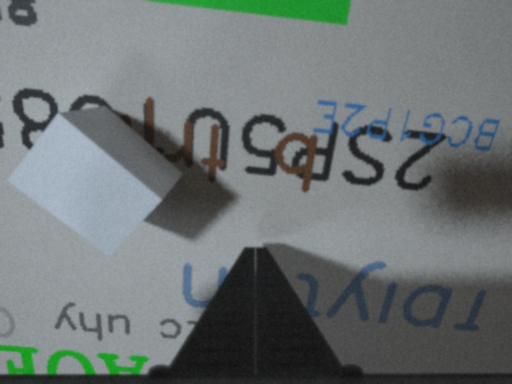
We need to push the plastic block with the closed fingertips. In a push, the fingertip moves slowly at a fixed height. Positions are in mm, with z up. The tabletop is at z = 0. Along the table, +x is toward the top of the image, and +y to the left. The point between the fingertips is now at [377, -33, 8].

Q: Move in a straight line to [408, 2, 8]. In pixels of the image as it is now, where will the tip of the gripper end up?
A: [143, 169]

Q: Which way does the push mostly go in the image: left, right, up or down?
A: left

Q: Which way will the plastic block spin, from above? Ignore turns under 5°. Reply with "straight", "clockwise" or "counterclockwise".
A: counterclockwise

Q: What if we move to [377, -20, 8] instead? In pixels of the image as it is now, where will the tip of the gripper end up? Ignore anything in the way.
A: [217, 253]

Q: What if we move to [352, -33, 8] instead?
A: [255, 311]

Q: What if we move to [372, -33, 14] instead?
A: [255, 276]

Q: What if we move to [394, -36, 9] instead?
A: [264, 211]
